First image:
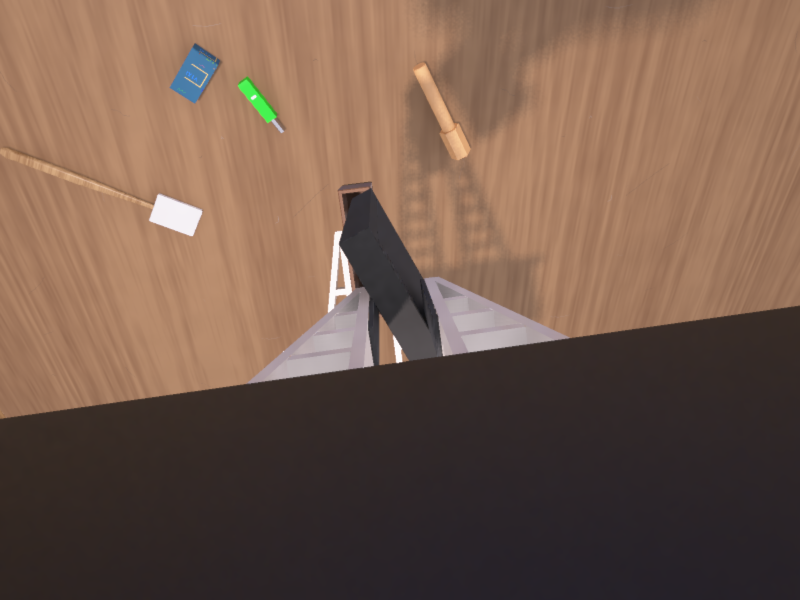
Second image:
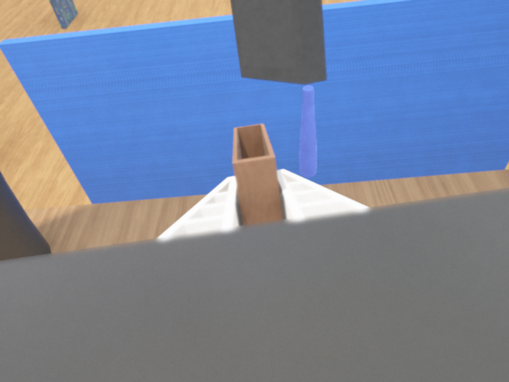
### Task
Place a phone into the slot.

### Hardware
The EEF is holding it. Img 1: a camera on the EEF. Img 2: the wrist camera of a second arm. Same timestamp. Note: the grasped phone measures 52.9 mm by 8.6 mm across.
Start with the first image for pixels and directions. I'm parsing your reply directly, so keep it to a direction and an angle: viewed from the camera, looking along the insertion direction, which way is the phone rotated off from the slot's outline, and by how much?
counterclockwise 22.6°
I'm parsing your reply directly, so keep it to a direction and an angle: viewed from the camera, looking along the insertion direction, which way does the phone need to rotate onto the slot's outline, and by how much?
clockwise 22.6°
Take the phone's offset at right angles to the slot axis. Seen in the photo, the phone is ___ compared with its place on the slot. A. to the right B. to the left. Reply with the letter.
A
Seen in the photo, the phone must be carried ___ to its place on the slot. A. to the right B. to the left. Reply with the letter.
B
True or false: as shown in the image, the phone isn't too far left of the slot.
True
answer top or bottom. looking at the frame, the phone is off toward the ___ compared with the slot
top
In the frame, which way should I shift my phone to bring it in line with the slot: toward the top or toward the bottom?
bottom
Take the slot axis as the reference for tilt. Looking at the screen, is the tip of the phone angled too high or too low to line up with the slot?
Too high
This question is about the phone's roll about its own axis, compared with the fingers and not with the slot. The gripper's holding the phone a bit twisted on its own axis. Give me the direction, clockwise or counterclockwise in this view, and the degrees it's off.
Counterclockwise, 21.8°
